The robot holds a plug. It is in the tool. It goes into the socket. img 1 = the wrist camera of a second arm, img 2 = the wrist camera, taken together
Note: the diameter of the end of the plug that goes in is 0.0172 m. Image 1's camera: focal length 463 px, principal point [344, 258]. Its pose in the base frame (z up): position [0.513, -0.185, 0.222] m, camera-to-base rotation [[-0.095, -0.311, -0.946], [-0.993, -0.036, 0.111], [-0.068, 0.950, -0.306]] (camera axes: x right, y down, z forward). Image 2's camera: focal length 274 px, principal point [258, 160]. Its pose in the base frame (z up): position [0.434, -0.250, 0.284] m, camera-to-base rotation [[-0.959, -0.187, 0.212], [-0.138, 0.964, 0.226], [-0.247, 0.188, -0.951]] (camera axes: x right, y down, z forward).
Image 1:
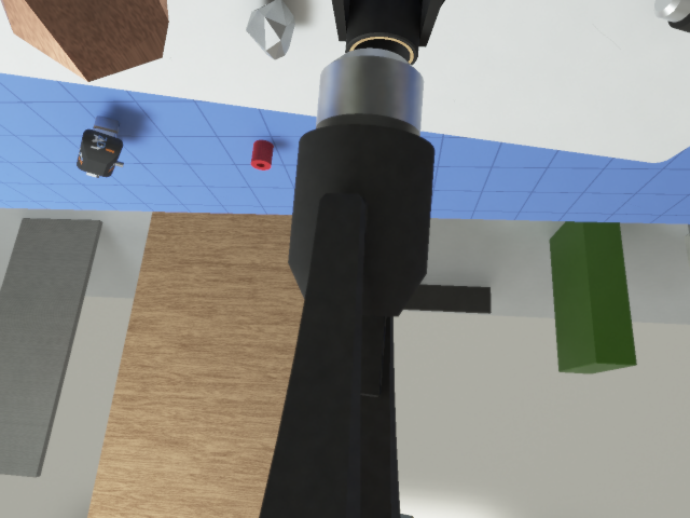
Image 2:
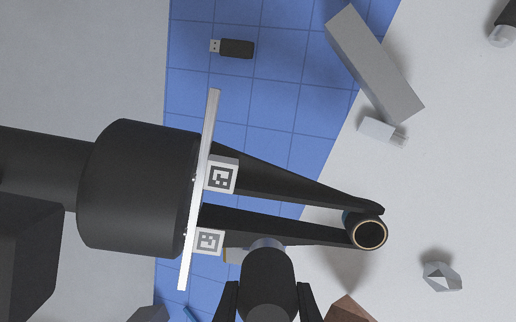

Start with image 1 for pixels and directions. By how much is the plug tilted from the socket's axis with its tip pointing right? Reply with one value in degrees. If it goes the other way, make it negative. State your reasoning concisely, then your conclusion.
Tip at [372, 67]
20 mm back along its center line: [363, 185]
If it were straight, that would be at [362, 184]
The difference has a component of 1.1 px right
At about 6.15 px/mm, that's 1.1 / 6.15 = 0.2 mm
Its tail end leans asin(0.2 / 20) = 1° that way, so its tip points left
So: -1

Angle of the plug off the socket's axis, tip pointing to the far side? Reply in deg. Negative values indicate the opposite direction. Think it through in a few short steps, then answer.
Tip at [372, 67]
20 mm back along its center line: [363, 185]
If it were straight, that would be at [362, 184]
The difference has a component of 1.2 px to the far side
At about 1.68 px/mm, that's 1.2 / 1.68 = 0.7 mm
Its tail end leans asin(0.7 / 20) = 2° that way, so its tip points to the near side
So: -2

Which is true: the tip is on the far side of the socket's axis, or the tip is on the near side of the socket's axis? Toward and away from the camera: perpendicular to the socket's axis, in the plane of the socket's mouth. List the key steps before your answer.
Image 1: tip at [372, 67], socket at [381, 55]
Image 2: tip at [267, 250], socket at [369, 235]
Let g be the gap along the axis, d the offset away from image 1's camera, and s the offset to the right in image 1
s ≈ -1.6 mm
In image 1 it looks 1.9 mm out along the axis: 0.86 g + 0.5 d = 1.9
In image 2 it looks -44.1 mm across the axis (right is positive): 0.69 d + 0.72 s = -44.1
Solving: g = 38.4 mm, d = -62.2 mm
So: Near side
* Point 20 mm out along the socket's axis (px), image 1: [376, 117]
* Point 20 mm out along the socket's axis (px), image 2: [381, 254]
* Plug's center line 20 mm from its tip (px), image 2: [267, 279]
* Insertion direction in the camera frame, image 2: [0.06, -0.26, 0.96]
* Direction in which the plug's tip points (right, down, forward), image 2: [0.03, -0.26, 0.97]
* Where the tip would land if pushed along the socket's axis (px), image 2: [268, 214]

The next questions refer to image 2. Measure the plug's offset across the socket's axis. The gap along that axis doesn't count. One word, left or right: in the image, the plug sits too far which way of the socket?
left

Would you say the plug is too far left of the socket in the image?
Yes
